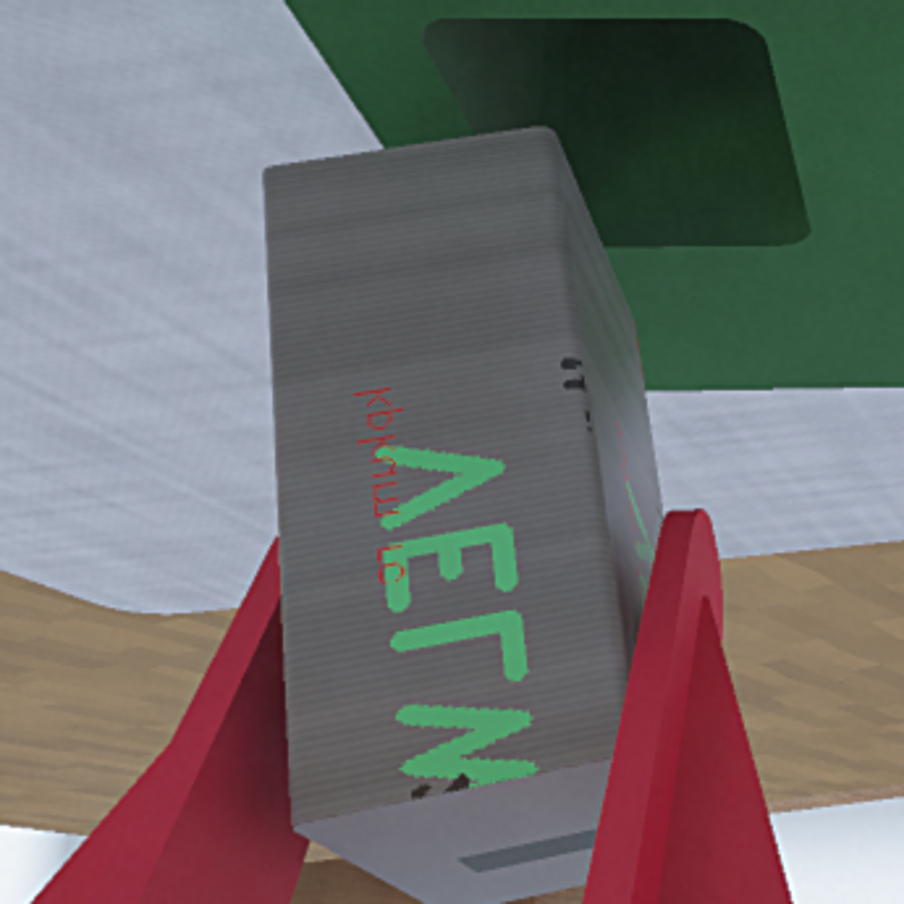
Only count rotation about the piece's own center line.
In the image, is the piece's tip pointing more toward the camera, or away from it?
Away

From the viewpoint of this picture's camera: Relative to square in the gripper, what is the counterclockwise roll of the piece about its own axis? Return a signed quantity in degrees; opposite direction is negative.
0

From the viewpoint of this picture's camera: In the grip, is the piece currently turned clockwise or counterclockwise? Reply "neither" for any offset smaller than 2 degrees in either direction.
neither
